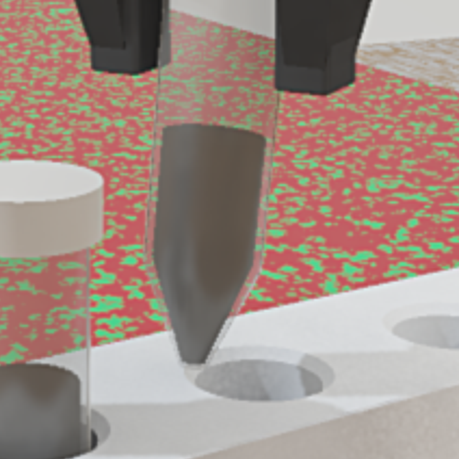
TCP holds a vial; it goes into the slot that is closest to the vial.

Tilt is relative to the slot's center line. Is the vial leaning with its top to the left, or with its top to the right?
Top to the right
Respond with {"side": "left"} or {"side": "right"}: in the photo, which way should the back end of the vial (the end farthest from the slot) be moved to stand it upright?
{"side": "left"}
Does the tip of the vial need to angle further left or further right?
Further right
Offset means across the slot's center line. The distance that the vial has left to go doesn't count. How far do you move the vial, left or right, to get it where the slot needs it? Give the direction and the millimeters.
11.8 mm right
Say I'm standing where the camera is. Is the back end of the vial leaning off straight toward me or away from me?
Away
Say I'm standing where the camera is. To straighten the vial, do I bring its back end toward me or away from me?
Toward
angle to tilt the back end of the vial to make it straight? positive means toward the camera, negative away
+2°
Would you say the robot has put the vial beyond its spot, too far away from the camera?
No
